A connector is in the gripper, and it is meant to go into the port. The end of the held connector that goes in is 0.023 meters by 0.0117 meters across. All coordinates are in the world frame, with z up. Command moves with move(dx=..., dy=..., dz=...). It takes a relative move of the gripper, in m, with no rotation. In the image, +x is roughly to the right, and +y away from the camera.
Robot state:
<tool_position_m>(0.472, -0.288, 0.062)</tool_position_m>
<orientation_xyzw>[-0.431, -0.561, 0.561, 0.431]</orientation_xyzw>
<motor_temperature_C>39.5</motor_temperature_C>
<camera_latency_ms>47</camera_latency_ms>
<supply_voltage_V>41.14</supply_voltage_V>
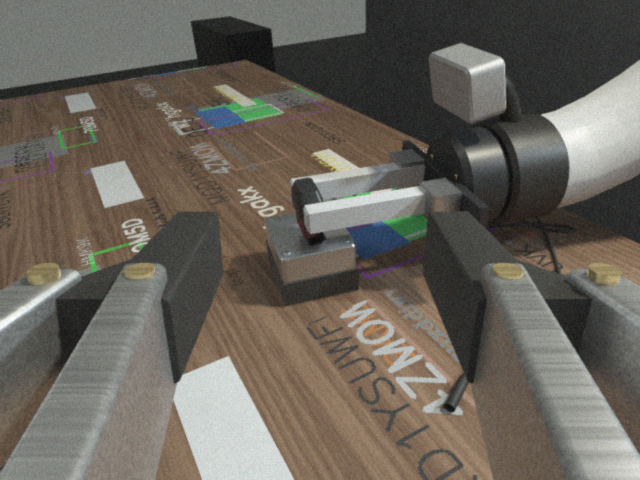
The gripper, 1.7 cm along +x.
move(dx=0.017, dy=0.000, dz=0.000)
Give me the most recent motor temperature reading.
39.5 C
